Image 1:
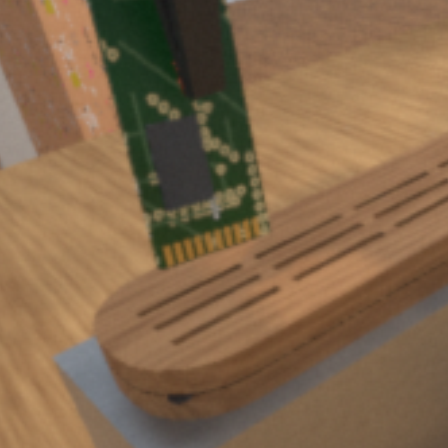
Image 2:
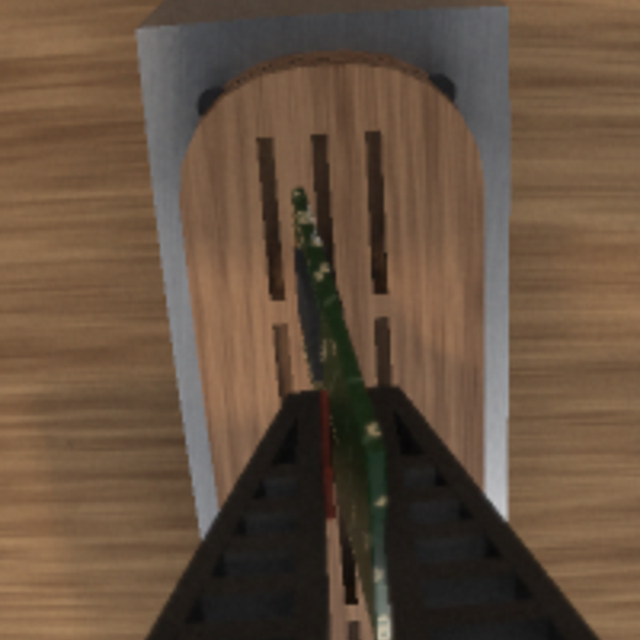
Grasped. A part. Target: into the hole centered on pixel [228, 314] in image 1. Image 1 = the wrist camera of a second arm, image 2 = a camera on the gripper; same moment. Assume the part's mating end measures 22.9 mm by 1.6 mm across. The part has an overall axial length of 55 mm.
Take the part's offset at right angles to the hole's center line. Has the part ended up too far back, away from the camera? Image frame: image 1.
Yes

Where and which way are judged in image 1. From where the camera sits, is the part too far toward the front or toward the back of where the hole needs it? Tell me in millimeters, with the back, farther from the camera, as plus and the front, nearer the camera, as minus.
+5.0 mm

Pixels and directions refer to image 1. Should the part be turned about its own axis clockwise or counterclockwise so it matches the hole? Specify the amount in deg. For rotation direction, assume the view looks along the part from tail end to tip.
0 degrees

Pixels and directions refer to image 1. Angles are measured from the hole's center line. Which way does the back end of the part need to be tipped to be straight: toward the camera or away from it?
The back end needs to be tipped toward the camera.

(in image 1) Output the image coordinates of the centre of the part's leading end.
[216, 250]

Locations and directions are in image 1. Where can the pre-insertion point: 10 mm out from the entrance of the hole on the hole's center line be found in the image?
[214, 269]

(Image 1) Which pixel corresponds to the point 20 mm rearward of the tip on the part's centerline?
[192, 142]

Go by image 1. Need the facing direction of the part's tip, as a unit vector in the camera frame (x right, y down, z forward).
[0.12, 0.90, 0.42]

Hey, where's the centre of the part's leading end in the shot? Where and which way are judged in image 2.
[302, 269]

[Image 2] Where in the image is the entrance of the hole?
[271, 221]

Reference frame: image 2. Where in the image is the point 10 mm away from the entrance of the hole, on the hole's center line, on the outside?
[268, 246]

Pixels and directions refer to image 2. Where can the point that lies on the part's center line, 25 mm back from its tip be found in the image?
[330, 373]

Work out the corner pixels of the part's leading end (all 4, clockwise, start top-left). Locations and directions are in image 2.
[290, 187], [303, 186], [314, 345], [302, 346]

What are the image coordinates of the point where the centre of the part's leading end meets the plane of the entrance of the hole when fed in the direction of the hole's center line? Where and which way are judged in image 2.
[303, 240]

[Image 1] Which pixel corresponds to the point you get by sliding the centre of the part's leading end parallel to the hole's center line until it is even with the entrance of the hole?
[231, 299]
